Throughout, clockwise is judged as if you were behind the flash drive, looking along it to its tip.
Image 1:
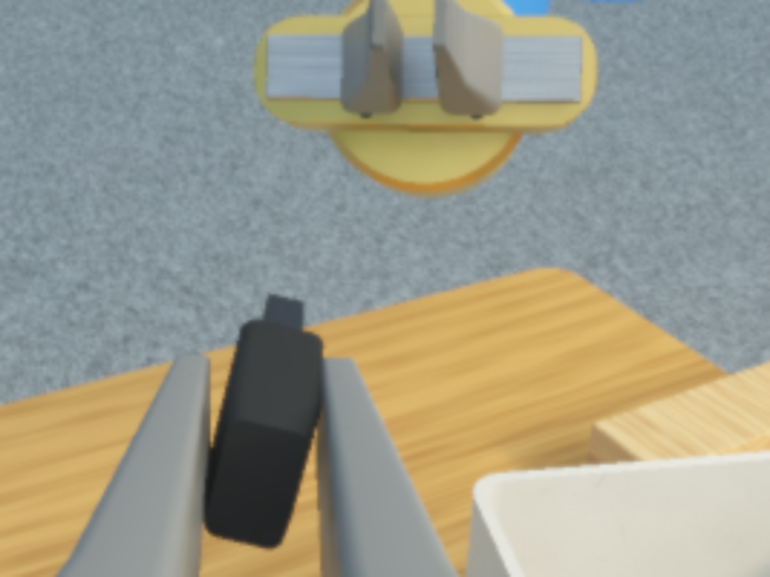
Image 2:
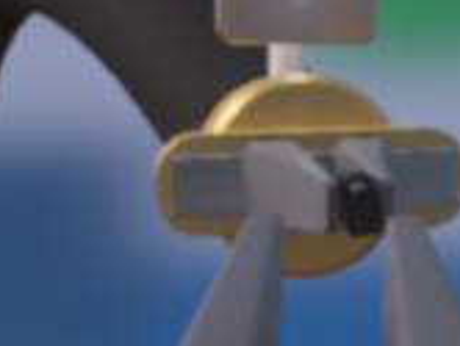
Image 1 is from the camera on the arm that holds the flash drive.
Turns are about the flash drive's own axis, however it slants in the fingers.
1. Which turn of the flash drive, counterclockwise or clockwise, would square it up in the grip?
counterclockwise

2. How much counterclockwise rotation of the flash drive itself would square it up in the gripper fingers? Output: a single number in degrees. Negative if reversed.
12
